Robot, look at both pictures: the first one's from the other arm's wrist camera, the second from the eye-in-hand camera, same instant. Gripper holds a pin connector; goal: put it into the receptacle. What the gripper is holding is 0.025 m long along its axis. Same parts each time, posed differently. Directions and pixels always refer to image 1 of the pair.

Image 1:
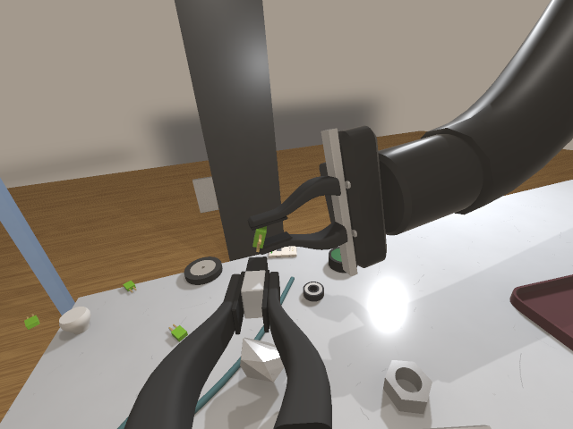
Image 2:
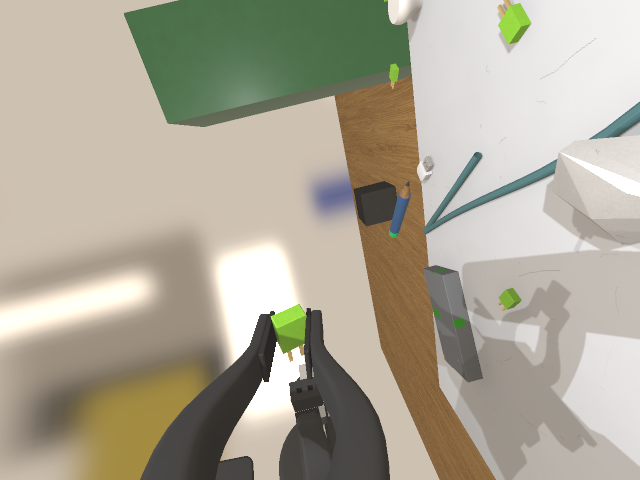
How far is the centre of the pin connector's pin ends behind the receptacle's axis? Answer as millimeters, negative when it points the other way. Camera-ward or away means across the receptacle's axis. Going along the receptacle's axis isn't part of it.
0.6

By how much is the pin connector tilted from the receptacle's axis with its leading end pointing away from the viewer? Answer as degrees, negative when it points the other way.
-2
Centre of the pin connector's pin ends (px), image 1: [258, 246]
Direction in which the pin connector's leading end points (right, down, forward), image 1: [0.06, 0.32, -0.95]

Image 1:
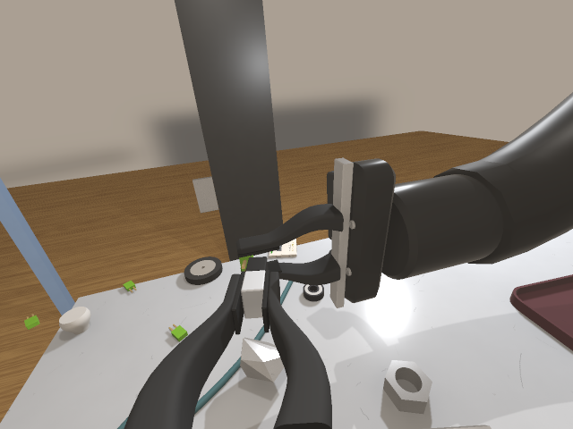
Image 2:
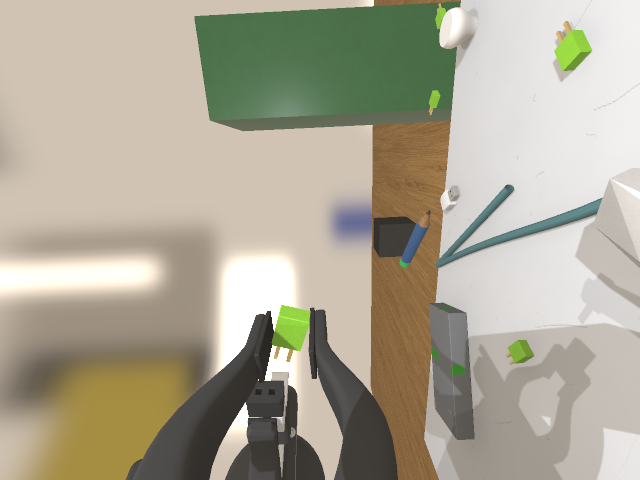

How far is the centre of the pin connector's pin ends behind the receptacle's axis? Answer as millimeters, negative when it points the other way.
7.9

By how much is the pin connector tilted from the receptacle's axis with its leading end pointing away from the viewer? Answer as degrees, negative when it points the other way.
-13
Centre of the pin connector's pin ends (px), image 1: [244, 272]
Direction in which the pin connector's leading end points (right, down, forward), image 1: [0.06, 0.14, -0.99]

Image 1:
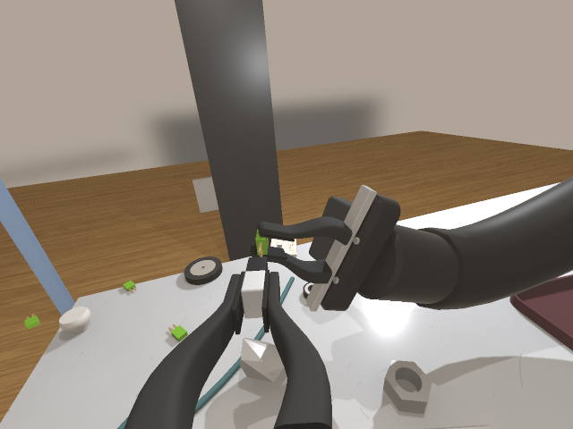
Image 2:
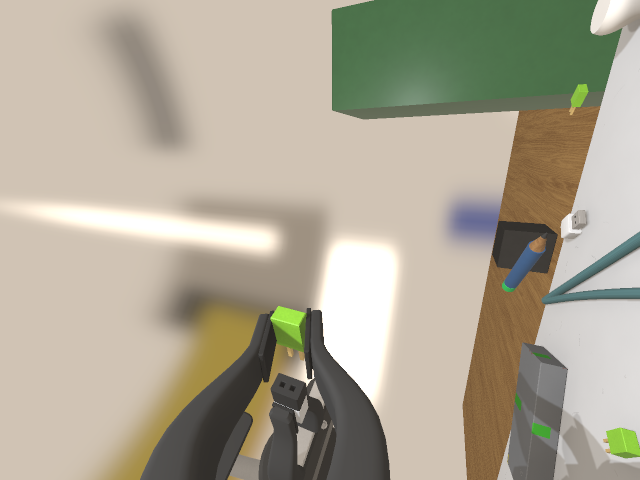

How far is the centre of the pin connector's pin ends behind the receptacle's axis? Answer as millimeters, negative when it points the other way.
6.6

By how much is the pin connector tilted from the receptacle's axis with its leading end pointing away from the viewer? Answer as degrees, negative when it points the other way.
2
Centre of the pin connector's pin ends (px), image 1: [260, 255]
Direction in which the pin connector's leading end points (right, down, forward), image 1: [0.02, 0.38, -0.92]

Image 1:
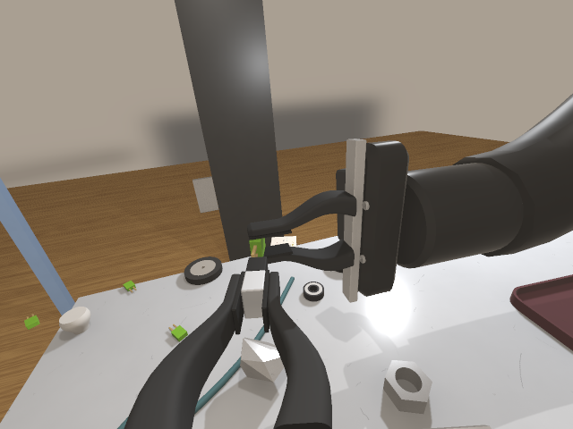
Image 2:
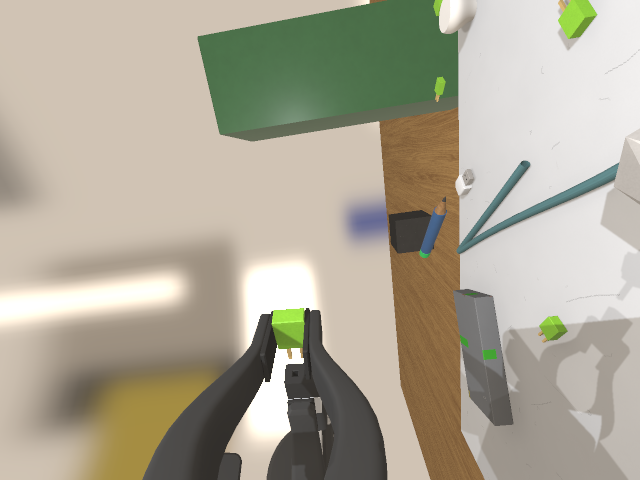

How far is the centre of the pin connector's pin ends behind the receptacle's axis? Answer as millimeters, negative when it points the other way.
-0.6

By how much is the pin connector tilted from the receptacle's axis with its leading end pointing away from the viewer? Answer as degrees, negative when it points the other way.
1
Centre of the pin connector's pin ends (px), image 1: [253, 260]
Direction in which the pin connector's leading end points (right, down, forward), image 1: [-0.02, 0.37, -0.93]

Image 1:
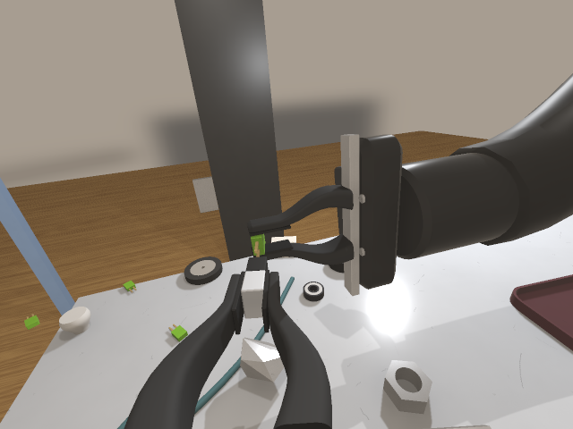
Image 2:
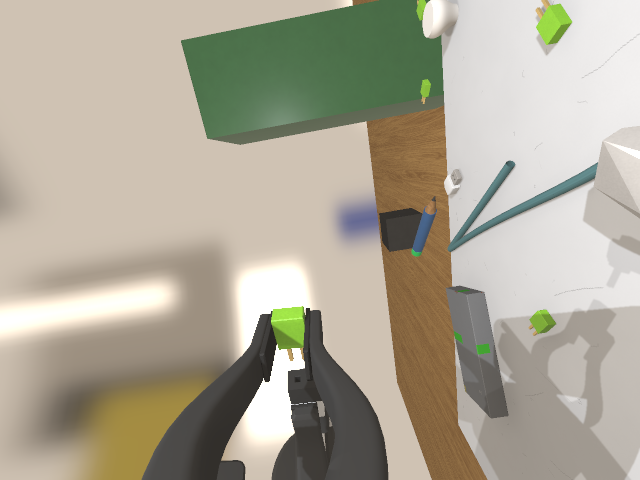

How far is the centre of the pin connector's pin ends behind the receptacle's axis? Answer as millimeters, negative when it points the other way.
-0.7

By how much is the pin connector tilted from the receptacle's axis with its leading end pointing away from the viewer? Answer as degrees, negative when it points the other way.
1
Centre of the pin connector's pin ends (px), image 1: [256, 256]
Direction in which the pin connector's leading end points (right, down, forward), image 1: [0.06, 0.38, -0.92]
